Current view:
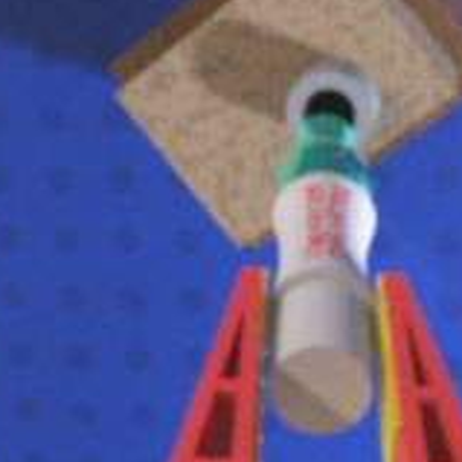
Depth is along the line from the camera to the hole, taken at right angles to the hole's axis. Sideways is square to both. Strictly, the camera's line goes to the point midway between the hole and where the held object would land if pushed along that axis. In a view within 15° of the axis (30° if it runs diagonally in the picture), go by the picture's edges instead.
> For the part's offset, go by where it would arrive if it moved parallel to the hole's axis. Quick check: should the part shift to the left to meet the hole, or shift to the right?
It should shift to the left.

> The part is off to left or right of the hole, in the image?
Right

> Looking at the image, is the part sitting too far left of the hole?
No

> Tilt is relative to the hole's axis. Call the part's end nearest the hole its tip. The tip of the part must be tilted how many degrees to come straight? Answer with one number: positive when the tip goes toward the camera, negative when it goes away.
-2°

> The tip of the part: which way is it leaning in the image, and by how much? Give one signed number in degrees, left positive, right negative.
10°

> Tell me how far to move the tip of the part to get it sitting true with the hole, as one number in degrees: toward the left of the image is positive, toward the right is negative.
-10°
